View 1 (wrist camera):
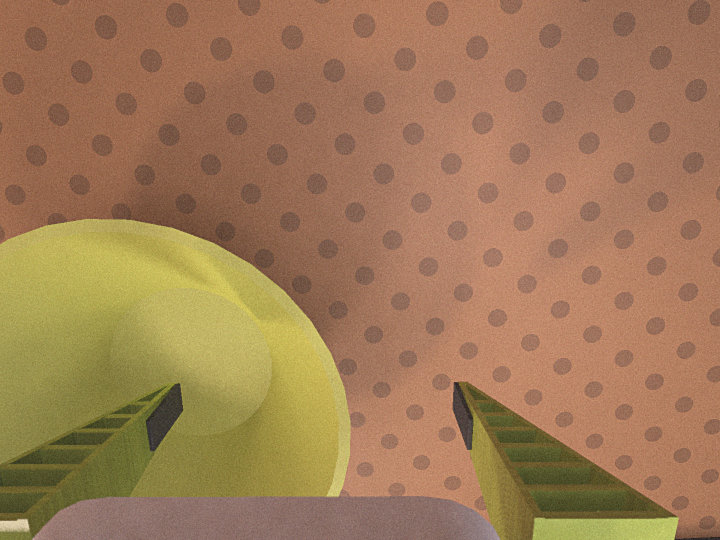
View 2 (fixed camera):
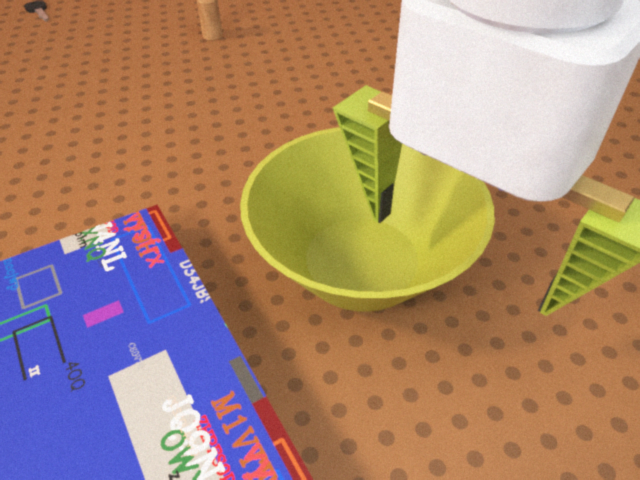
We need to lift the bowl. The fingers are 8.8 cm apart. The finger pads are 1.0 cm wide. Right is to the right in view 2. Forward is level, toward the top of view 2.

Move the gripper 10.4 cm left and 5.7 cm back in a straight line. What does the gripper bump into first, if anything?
The bowl
